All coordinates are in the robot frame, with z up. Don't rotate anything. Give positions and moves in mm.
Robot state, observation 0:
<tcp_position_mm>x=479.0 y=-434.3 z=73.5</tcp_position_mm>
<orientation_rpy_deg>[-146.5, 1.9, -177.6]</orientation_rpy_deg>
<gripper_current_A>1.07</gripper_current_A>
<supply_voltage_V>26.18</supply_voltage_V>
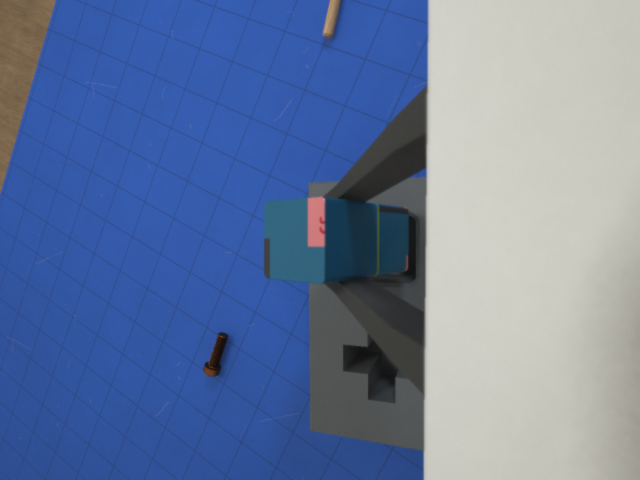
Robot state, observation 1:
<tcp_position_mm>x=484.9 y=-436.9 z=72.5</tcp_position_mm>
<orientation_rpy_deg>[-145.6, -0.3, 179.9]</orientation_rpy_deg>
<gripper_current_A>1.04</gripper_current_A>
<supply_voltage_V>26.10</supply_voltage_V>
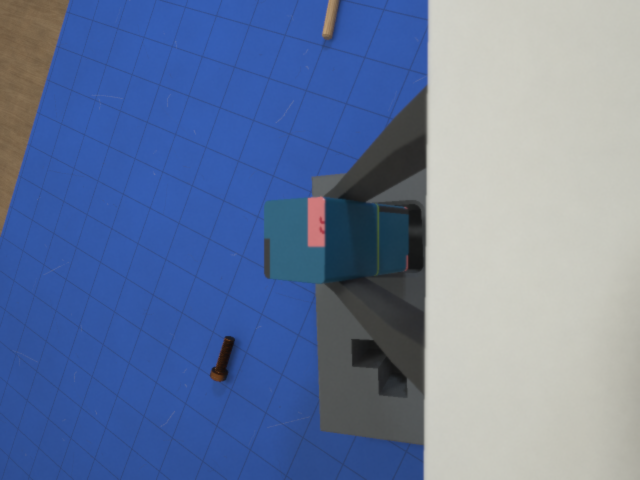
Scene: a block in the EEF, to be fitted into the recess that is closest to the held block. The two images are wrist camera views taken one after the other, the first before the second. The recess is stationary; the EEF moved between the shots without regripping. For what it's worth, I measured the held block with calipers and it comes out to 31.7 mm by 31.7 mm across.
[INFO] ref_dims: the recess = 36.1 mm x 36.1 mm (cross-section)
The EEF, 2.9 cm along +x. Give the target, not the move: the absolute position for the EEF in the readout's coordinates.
x=513.9 y=-436.9 z=72.5
